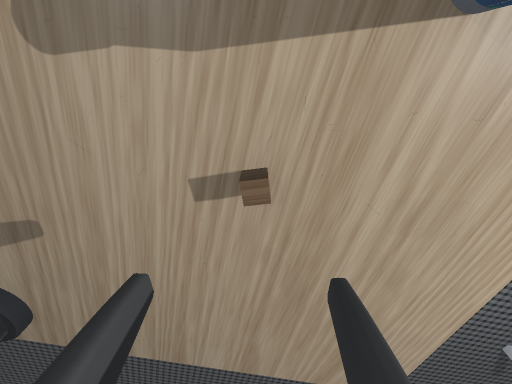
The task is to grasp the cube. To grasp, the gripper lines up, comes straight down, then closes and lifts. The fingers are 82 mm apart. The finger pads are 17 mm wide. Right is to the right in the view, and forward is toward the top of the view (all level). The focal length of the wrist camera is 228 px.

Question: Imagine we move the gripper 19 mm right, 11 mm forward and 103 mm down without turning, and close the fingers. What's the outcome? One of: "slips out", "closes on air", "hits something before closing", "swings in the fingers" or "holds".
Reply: holds

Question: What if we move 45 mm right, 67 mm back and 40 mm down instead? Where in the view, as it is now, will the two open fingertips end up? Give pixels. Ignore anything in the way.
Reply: [252, 302] and [362, 305]

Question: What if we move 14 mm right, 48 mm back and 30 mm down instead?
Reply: [206, 295] and [327, 298]

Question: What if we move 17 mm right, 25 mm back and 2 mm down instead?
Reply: [196, 314] and [353, 318]

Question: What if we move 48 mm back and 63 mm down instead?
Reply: [197, 261] and [299, 263]

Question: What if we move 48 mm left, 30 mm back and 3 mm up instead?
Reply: [70, 325] and [226, 330]

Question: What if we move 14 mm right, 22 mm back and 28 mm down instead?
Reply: [200, 271] and [334, 274]
